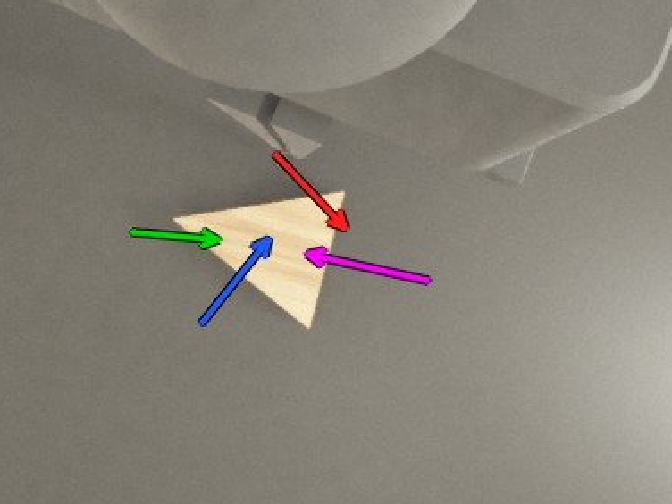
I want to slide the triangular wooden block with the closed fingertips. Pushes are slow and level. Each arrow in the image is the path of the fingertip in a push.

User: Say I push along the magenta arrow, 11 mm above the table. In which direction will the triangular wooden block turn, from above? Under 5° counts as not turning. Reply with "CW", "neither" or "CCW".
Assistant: neither
